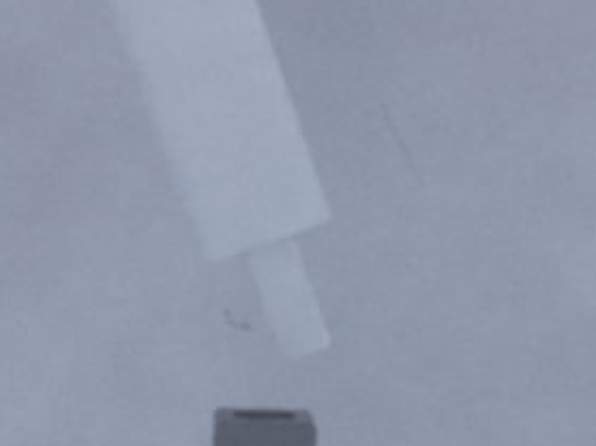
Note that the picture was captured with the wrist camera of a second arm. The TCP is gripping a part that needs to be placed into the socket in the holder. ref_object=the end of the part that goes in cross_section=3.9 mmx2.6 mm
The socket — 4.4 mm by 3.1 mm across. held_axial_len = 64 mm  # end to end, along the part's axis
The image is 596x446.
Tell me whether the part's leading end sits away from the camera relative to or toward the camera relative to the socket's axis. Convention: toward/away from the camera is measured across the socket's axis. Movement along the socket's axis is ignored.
Away
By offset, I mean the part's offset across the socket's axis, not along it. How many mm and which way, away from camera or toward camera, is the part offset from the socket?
2.7 mm away from the camera.
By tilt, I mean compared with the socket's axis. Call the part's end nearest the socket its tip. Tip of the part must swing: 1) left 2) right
1
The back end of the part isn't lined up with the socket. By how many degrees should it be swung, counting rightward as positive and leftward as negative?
+21°
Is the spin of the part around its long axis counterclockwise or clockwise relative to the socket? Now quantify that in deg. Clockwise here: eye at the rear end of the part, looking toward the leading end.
1° clockwise
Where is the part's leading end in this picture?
(306, 353)
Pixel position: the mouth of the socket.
(264, 415)
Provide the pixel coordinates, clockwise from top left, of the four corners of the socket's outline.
(233, 410), (293, 411), (296, 419), (234, 418)
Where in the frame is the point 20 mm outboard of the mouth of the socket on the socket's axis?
(272, 129)
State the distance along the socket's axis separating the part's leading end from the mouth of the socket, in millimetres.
4.2
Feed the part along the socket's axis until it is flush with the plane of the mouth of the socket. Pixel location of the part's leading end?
(304, 409)
